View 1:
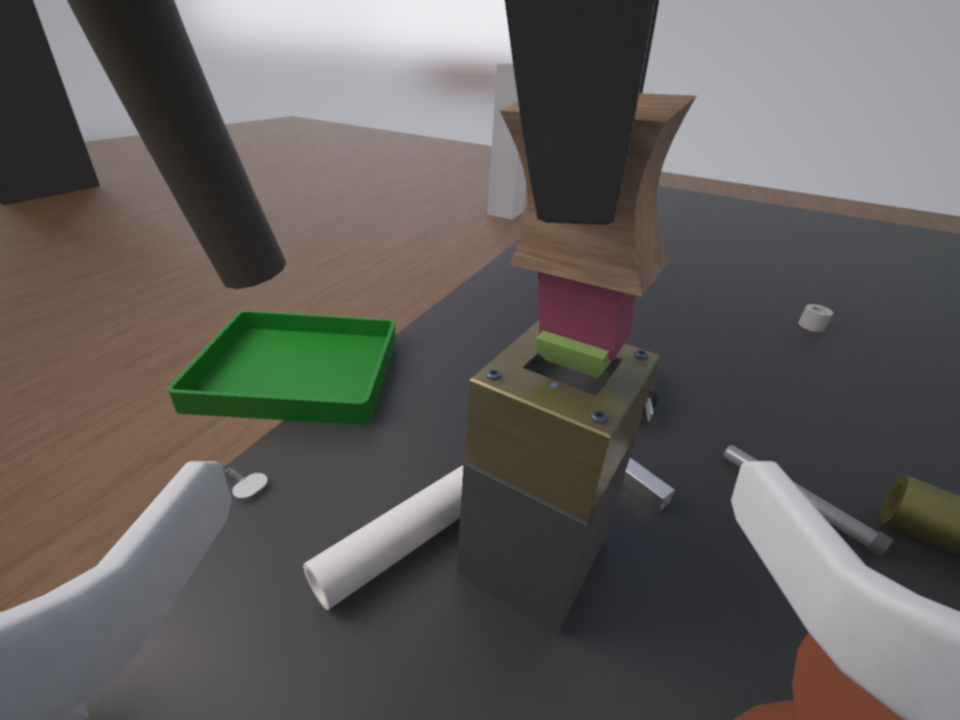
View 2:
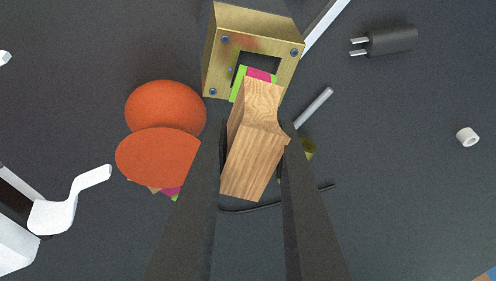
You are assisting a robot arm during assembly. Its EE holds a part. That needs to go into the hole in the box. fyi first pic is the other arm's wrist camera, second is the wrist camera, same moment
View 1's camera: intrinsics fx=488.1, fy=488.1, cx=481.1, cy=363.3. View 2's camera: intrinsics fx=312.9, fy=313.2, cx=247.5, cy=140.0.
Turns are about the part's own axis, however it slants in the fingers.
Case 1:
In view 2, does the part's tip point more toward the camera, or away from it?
away
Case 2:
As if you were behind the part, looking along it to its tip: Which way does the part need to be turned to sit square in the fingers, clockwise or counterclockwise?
counterclockwise
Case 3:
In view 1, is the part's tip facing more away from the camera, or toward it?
away
